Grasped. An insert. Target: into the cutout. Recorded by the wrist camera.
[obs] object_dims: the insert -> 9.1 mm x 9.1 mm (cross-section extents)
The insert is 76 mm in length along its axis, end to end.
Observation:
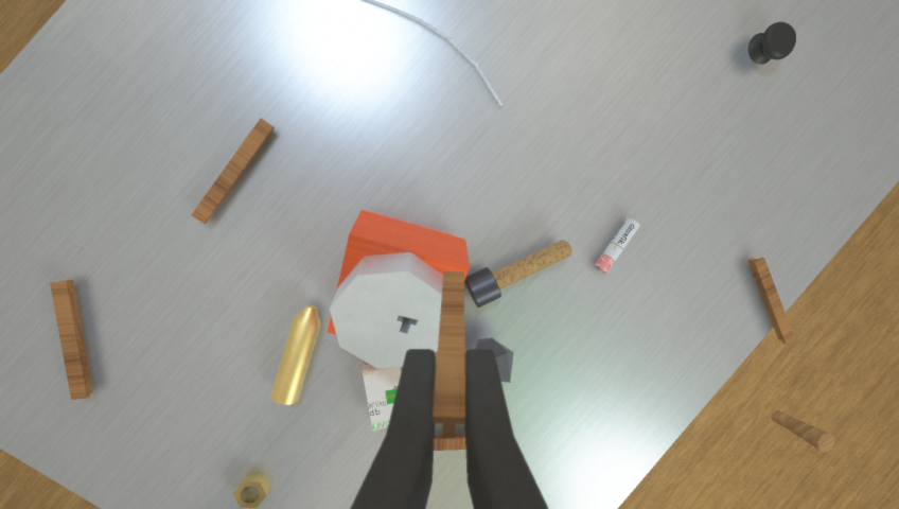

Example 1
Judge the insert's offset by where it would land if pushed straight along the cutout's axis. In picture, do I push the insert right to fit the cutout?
No

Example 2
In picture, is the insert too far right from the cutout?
Yes

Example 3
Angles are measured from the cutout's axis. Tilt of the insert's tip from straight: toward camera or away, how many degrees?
Toward, 2°

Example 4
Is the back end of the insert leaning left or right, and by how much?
Left, 3°

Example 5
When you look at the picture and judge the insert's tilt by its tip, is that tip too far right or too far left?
The tip is too far right.

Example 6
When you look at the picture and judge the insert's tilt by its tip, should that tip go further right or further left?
The tip should go further left.

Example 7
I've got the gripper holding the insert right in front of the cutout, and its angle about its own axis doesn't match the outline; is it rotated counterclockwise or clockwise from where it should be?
It's rotated 18° counterclockwise from where it should be.

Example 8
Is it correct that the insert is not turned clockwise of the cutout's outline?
Yes

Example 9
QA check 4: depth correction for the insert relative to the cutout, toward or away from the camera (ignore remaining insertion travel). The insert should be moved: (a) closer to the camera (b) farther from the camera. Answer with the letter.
b
